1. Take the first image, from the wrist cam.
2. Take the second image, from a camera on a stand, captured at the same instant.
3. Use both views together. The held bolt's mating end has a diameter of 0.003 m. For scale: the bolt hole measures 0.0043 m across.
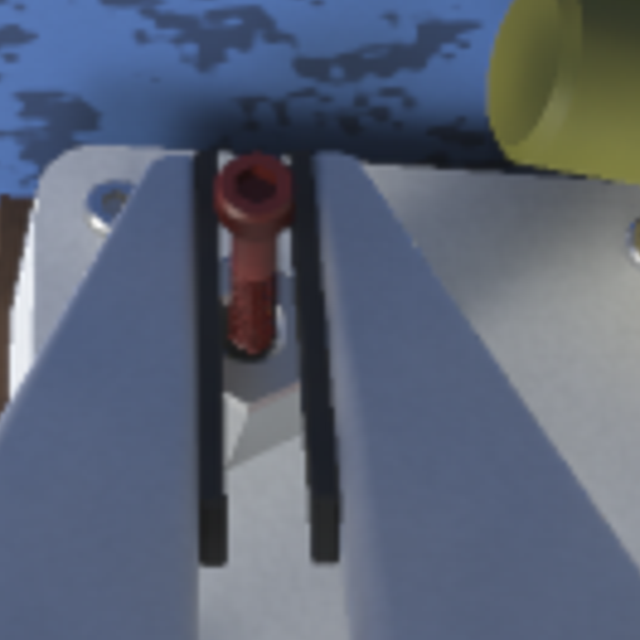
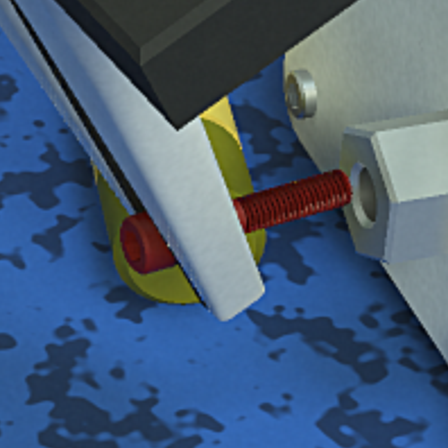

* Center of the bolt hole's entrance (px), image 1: (246, 327)
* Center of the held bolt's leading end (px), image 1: (252, 331)
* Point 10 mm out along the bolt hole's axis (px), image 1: (274, 252)
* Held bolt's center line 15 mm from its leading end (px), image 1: (255, 213)
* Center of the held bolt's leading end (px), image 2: (342, 186)
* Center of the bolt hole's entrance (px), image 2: (363, 195)
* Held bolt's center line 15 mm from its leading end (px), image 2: (172, 235)
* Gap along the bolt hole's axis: 1.8 mm
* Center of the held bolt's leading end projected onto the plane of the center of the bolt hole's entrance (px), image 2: (364, 183)
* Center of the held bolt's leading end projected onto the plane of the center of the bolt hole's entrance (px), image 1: (248, 343)
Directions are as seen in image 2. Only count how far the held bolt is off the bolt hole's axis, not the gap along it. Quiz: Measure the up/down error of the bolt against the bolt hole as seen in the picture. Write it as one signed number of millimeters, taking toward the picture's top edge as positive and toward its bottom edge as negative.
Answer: +0.9 mm
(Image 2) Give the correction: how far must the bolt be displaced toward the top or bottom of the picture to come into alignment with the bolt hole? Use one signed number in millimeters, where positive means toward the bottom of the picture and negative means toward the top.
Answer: +0.9 mm
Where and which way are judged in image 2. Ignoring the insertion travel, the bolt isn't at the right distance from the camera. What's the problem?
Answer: It's too close to the camera.
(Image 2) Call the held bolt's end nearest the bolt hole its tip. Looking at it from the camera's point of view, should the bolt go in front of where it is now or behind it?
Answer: behind
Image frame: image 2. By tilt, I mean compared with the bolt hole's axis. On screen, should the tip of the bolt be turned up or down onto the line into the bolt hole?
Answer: down
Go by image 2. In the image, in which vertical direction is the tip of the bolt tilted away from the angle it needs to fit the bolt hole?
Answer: Up
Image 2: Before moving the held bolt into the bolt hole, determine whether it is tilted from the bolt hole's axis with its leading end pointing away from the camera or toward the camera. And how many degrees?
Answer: Away, 8°
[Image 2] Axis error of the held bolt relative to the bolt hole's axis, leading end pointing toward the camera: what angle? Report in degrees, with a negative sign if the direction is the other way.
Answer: -8
